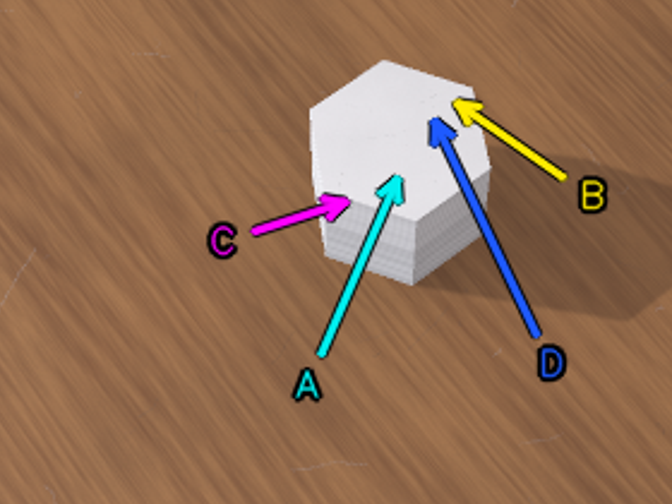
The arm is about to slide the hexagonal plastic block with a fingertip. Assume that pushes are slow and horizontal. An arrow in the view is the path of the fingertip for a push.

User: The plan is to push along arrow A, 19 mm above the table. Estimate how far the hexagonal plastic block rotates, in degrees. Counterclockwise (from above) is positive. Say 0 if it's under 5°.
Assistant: 0

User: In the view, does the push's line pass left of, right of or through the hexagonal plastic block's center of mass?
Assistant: Through it

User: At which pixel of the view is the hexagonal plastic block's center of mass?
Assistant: (398, 173)

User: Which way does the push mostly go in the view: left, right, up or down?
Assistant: up
